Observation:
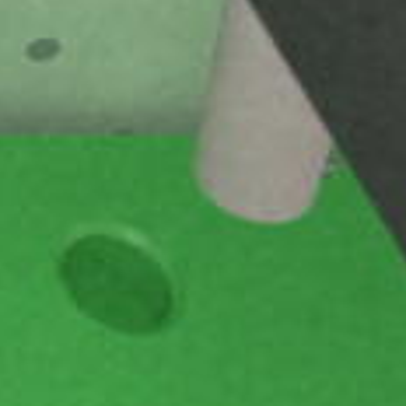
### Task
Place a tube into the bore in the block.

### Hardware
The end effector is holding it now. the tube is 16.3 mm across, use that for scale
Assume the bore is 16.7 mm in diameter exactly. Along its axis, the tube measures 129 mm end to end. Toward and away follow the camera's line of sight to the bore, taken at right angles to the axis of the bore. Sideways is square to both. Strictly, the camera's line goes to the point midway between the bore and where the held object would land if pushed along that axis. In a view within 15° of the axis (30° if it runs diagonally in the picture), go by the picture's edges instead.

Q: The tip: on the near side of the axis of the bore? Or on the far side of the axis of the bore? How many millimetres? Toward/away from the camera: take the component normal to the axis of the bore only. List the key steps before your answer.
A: Tip at (253, 174), bore at (118, 275)
Gap along the axis ≈ 21.0 mm
Pushed straight in, it lands at (209, 254)
Its miss has a component of 64.6 px to the far side
Scale that way ≈ 4.87 px/mm
Offset = 64.6 / 4.87 = 13.3 mm
Answer: Far side, 13.3 mm
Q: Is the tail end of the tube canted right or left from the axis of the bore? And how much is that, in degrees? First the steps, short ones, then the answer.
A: Tip at (253, 174)
20 mm back along its center line: (274, 87)
If it were straight, that would be at (301, 86)
The difference has a component of 23.9 px left
At about 8.49 px/mm, that's 23.9 / 8.49 = 2.8 mm
Its tail end leans asin(2.8 / 20) = 8° that way, so its tip points right
Answer: Left, 8°
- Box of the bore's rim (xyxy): [64, 229, 175, 325]
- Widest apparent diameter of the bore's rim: 121 px
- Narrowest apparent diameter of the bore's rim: 83 px
